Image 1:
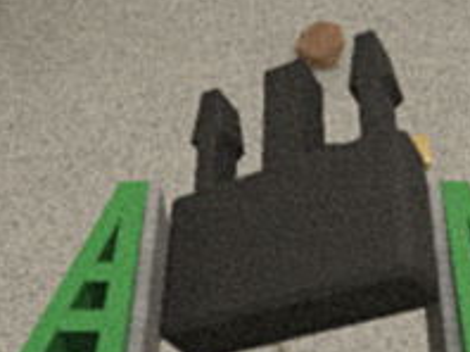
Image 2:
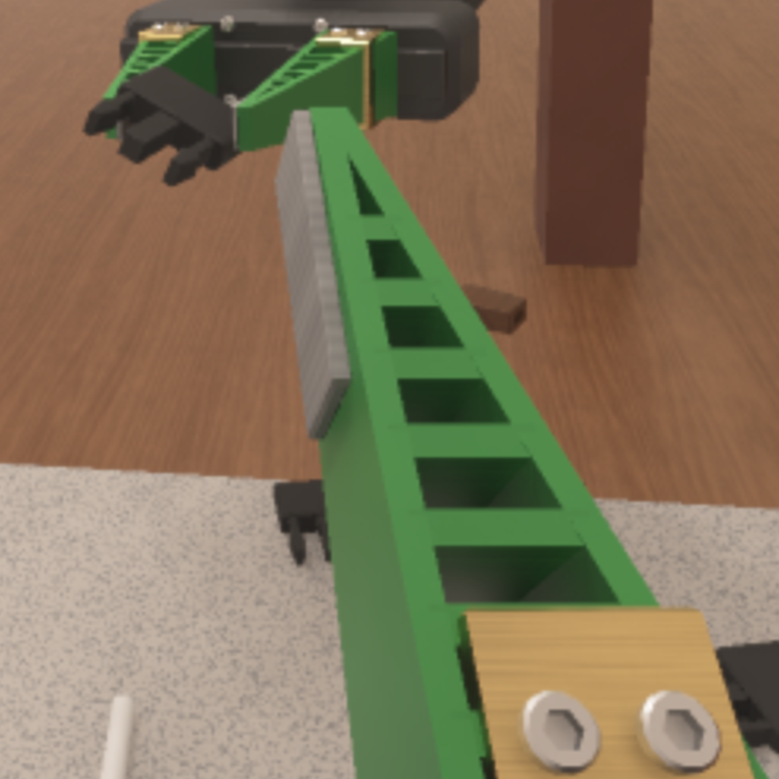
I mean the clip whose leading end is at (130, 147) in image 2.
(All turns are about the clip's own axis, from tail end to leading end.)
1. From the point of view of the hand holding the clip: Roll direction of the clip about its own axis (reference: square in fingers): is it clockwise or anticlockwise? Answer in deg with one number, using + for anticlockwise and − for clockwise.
27

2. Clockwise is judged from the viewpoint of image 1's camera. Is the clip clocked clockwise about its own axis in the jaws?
No

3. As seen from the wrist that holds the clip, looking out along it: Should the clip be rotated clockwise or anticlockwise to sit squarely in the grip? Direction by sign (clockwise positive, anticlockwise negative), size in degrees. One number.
27
